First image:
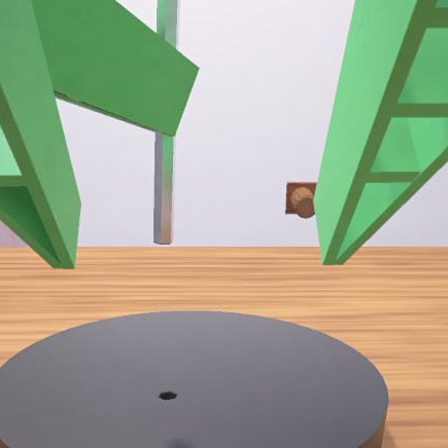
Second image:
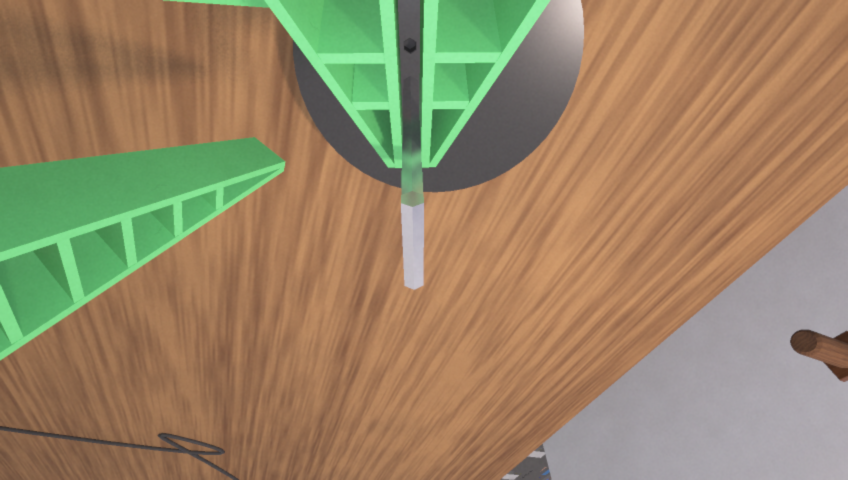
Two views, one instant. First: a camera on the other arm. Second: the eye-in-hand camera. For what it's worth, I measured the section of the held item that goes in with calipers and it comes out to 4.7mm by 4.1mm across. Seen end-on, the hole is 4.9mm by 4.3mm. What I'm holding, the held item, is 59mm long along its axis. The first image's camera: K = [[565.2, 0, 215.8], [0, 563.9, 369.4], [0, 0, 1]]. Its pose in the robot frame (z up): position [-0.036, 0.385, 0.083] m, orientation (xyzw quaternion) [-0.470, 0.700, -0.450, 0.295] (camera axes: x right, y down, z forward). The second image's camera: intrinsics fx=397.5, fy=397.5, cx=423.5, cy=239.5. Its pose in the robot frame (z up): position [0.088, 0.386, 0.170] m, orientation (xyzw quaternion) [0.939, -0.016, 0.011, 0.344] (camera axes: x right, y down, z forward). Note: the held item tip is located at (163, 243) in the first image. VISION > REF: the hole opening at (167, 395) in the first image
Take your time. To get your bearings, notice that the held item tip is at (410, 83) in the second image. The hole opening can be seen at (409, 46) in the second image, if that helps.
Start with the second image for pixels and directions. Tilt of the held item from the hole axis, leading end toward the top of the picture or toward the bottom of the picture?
Up

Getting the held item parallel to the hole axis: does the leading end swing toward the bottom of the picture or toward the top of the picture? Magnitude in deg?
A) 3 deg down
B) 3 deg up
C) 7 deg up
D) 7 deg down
A

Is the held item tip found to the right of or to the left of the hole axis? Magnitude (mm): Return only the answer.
0.0 mm
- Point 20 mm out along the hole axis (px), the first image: (165, 321)
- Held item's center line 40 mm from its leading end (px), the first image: (167, 41)
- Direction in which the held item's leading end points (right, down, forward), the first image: [-0.06, 0.91, 0.41]
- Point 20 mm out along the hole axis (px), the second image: (410, 63)
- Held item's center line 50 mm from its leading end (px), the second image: (412, 186)
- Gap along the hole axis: 39.1 mm
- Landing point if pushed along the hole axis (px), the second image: (409, 46)
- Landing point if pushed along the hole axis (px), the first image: (167, 395)

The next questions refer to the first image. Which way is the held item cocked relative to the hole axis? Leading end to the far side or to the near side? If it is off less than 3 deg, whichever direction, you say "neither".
neither

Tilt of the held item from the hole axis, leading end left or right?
Left

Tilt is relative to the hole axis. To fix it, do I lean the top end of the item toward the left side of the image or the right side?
Left side
